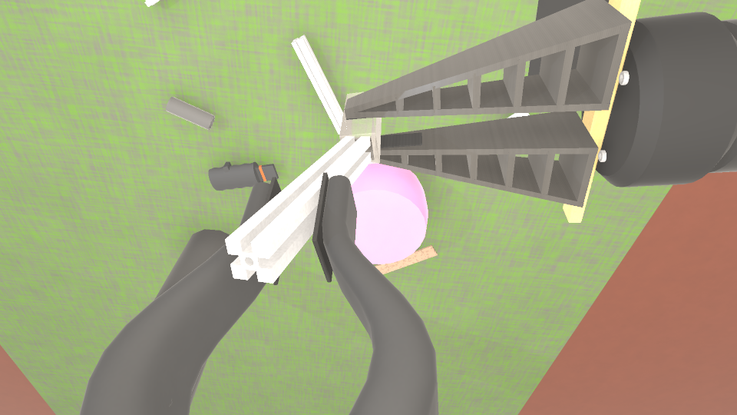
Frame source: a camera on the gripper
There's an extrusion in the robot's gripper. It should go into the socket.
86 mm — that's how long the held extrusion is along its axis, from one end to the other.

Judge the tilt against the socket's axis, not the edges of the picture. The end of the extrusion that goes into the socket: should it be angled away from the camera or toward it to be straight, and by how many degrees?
Toward the camera, 14°
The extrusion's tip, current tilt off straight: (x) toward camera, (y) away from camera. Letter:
y
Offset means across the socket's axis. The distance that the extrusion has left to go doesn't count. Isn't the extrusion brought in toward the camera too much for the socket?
Yes
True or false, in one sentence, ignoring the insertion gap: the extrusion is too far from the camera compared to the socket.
False, it is not too far from the camera.
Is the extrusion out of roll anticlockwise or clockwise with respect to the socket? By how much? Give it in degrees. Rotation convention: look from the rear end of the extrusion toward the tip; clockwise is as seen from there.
clockwise, 3 deg
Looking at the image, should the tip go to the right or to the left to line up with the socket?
right
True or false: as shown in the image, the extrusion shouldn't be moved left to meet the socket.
True
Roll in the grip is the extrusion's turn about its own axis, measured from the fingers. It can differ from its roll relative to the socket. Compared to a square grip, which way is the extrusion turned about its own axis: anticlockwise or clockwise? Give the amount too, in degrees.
clockwise, 4 deg
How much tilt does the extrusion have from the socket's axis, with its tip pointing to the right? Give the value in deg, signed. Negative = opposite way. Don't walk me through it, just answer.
14
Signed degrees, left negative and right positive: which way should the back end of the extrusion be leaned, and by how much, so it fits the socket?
+14°
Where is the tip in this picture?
x=358, y=148
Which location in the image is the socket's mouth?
x=359, y=150
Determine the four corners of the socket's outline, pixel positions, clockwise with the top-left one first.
x=345, y=140, x=371, y=137, x=374, y=159, x=349, y=162
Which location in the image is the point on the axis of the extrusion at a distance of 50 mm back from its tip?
x=311, y=197
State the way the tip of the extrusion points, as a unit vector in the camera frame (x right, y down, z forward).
[0.28, -0.41, 0.87]
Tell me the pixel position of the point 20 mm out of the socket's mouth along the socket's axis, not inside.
x=356, y=178
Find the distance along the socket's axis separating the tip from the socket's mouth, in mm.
6.3 mm
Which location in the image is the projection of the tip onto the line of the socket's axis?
x=359, y=158
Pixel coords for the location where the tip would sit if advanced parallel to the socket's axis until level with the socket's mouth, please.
x=359, y=140
